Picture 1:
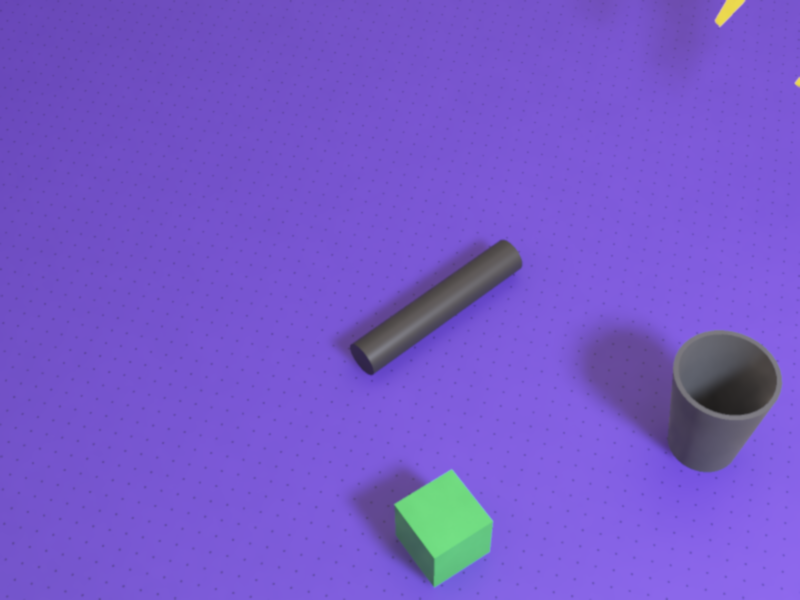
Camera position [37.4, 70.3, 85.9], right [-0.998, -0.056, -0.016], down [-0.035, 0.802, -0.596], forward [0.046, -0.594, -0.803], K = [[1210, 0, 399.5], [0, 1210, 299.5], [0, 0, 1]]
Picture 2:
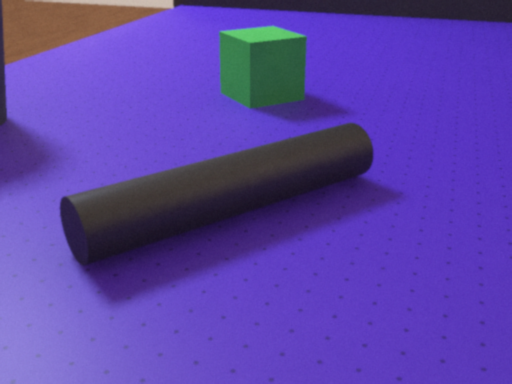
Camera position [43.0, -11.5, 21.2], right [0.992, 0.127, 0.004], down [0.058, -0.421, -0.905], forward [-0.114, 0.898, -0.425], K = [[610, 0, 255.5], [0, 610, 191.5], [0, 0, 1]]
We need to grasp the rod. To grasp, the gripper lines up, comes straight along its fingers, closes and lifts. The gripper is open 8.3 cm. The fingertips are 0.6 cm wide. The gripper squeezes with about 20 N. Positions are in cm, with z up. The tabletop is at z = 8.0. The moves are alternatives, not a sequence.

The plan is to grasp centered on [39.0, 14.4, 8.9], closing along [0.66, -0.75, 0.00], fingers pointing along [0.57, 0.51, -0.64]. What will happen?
It's held firmly, and lifts cleanly.

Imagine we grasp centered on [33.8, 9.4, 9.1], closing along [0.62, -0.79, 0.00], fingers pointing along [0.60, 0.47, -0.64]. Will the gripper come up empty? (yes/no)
no

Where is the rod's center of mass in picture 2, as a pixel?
[234, 184]

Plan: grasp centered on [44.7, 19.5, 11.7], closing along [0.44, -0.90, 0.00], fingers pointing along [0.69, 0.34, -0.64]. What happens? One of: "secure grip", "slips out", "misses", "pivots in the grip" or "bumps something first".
misses

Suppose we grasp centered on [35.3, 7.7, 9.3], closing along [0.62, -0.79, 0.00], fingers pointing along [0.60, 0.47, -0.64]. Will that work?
Yes.

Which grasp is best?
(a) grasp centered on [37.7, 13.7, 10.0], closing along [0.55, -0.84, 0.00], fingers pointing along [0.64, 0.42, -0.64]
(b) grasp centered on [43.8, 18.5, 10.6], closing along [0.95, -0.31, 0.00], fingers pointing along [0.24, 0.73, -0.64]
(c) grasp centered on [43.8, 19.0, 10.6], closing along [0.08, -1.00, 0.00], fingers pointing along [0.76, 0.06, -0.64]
(a)

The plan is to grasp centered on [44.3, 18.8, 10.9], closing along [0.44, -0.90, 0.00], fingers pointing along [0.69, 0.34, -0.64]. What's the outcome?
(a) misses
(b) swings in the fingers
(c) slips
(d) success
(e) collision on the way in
c

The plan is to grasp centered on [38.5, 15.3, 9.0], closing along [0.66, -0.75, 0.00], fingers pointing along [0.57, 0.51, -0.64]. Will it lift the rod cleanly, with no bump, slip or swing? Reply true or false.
true

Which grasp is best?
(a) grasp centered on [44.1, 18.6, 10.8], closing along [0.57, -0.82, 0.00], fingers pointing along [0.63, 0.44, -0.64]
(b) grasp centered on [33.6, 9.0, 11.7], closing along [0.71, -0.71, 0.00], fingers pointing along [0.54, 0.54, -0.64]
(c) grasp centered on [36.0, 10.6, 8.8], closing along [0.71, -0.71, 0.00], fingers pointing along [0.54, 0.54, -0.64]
(c)
